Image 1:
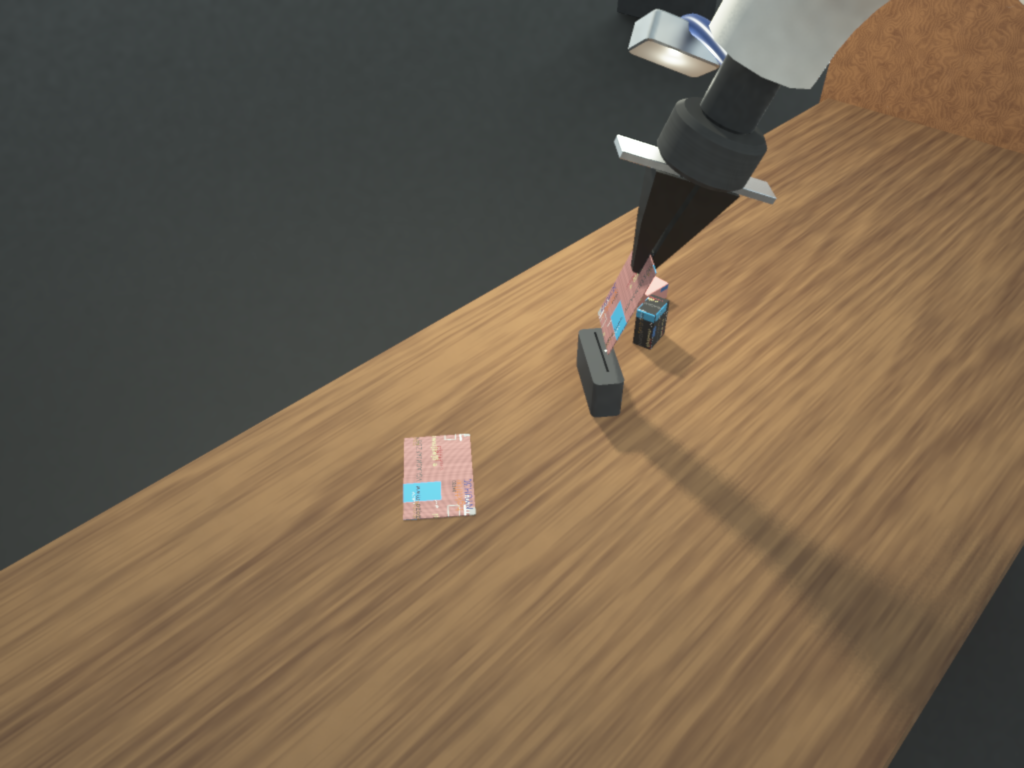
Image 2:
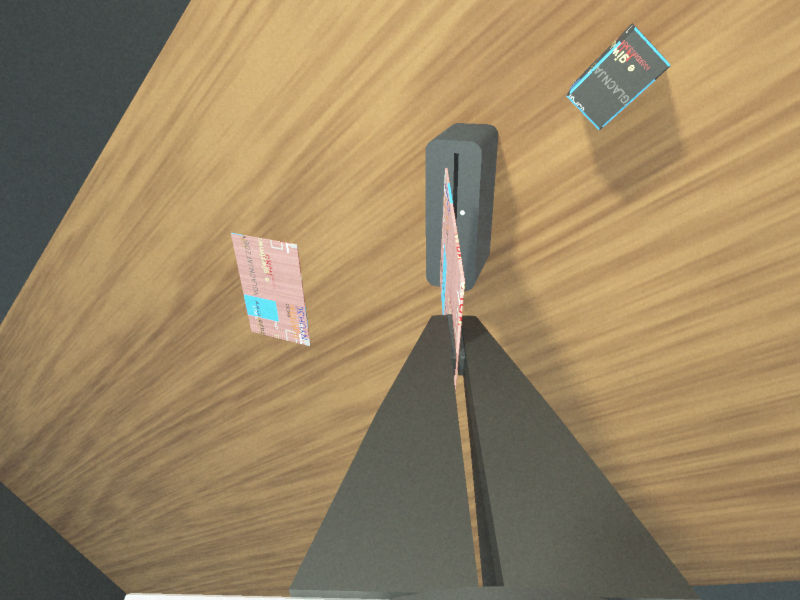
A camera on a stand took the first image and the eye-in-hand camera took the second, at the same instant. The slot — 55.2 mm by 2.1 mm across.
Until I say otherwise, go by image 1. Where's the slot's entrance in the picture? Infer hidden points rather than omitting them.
x=601, y=351

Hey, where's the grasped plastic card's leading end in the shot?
x=603, y=333

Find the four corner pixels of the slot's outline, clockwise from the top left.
x=593, y=332, x=596, y=332, x=609, y=371, x=606, y=371

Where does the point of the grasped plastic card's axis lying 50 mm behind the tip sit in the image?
x=628, y=287

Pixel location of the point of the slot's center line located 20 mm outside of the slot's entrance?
x=603, y=332

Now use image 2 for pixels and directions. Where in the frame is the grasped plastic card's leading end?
x=443, y=226

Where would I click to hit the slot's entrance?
x=454, y=211

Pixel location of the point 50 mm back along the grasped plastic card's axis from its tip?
x=449, y=289

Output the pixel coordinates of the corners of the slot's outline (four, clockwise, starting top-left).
x=454, y=153, x=458, y=154, x=455, y=263, x=451, y=262

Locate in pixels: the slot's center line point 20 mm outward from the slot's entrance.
x=442, y=227

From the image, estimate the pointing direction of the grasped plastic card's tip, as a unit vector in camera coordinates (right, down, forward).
[0.03, -0.58, 0.81]

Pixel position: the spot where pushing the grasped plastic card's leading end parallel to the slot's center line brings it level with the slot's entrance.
x=455, y=211

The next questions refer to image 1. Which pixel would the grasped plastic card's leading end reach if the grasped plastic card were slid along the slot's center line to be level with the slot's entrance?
x=601, y=351

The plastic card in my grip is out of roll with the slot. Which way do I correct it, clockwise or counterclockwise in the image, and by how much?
Counterclockwise, by 2°.

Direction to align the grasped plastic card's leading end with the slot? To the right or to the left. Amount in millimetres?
left, 0.1 mm

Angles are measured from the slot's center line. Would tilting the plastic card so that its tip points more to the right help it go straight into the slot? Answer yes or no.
yes

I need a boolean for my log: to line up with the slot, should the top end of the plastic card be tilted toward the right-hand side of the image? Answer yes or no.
no

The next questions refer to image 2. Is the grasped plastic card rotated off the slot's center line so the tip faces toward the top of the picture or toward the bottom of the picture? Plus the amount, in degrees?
up, 4°

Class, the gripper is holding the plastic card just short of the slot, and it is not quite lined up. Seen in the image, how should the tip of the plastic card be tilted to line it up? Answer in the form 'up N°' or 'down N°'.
down 4°
